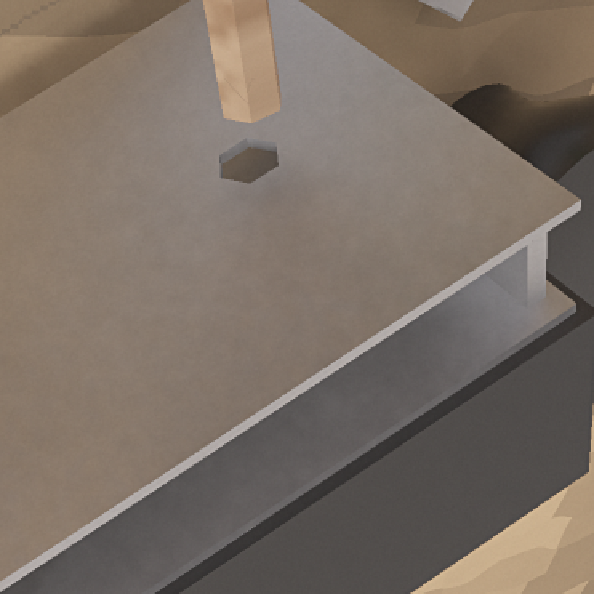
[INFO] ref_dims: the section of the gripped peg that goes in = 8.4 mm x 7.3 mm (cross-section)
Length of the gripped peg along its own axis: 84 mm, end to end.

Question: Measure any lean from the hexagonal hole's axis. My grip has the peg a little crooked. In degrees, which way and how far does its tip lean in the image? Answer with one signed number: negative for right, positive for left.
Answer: 4°

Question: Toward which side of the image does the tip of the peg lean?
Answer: Left

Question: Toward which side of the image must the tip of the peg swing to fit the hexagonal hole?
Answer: Right

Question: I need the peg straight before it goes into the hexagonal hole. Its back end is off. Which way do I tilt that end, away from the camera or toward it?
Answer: Toward the camera.

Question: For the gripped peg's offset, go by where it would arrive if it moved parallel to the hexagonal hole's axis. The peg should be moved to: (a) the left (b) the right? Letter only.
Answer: a
